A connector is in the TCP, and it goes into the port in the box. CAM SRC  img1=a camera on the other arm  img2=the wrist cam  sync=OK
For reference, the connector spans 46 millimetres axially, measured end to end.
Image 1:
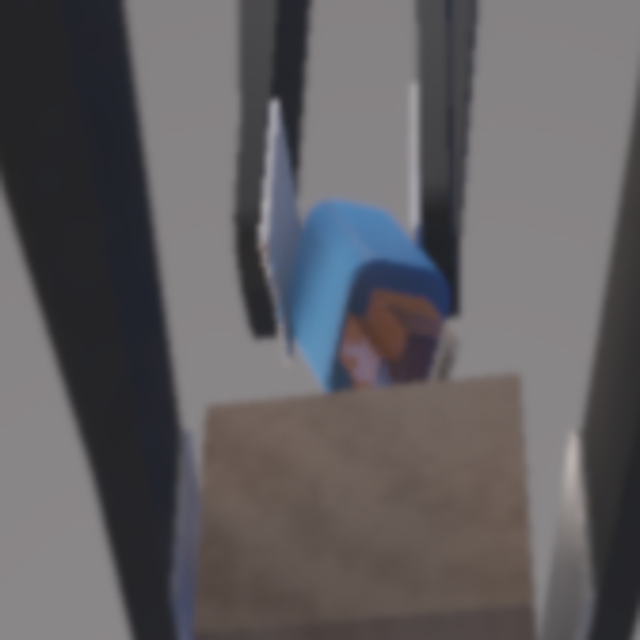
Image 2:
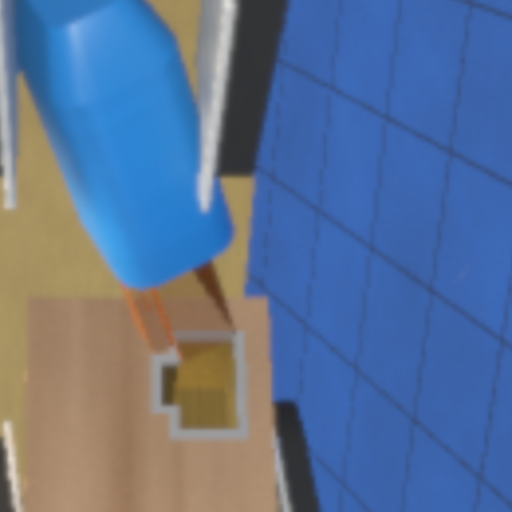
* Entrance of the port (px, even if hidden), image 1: (455, 534)
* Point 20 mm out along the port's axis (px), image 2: (219, 314)
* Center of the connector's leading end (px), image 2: (189, 319)
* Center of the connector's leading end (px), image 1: (419, 389)
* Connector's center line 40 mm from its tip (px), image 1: (341, 275)
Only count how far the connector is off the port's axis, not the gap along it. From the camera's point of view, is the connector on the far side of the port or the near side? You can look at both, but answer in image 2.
The near side
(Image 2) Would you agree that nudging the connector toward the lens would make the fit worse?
Yes
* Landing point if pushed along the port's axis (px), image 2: (179, 394)
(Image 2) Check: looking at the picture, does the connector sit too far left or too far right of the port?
Too far left
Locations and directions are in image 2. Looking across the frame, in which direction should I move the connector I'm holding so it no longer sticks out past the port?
To the right.
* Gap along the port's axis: 21.4 mm
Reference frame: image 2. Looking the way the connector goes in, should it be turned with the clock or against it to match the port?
With it
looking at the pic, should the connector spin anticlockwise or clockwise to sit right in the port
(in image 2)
clockwise
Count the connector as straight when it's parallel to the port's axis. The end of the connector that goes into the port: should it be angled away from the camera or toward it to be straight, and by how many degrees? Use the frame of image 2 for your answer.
Away from the camera, 15°
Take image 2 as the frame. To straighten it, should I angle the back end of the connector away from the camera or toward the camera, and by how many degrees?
Toward the camera, 15 degrees
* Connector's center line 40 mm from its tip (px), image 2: (89, 36)
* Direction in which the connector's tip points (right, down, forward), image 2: [0.29, 0.62, 0.73]
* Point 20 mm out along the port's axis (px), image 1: (451, 403)
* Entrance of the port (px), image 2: (207, 384)
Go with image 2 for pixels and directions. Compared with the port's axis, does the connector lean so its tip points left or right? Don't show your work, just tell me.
Right
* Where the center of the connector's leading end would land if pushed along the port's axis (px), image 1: (421, 529)
